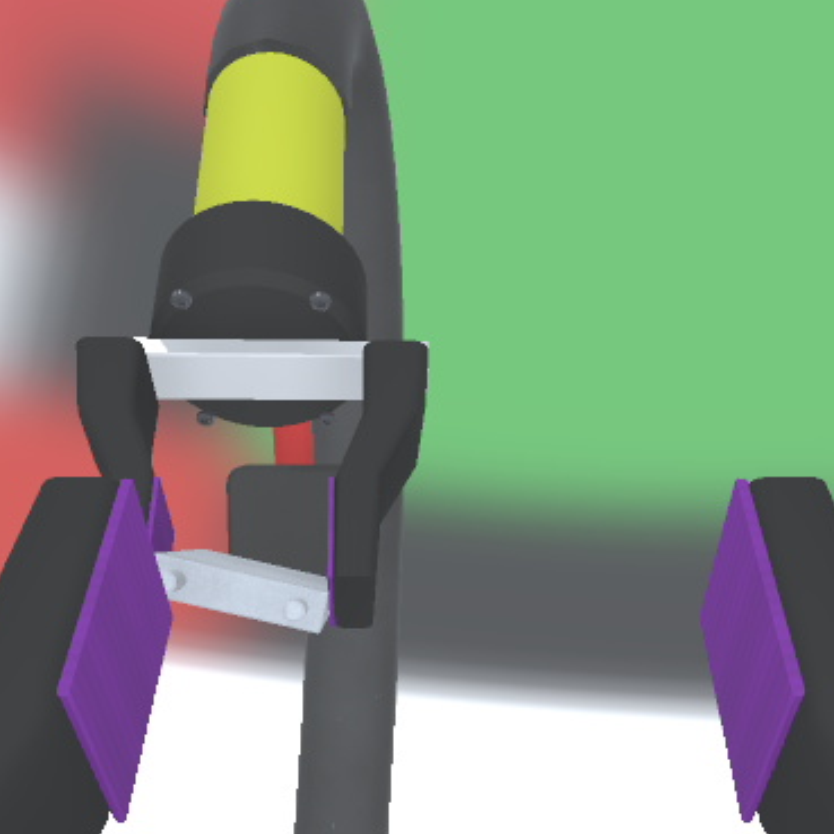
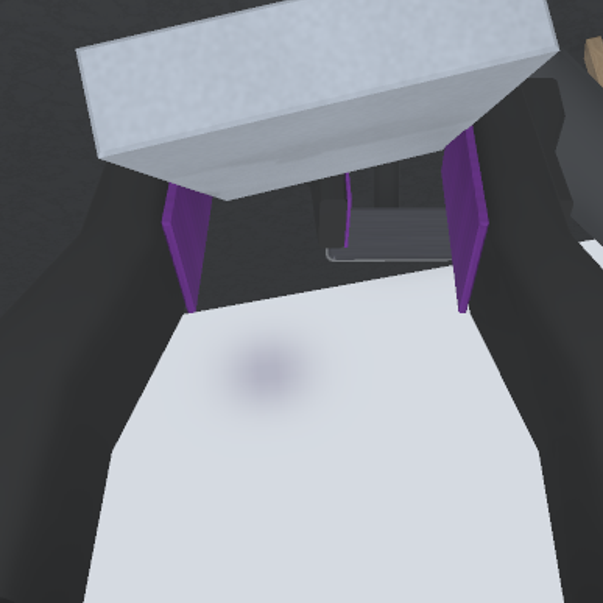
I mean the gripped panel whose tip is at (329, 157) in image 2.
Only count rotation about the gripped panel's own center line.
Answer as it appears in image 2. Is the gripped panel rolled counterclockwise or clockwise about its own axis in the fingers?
counterclockwise
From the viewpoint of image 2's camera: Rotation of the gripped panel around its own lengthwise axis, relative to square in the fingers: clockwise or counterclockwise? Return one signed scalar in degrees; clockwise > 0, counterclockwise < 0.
-13
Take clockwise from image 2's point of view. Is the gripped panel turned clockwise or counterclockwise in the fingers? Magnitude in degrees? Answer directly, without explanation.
counterclockwise, 13°
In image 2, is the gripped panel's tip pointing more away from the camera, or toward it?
away
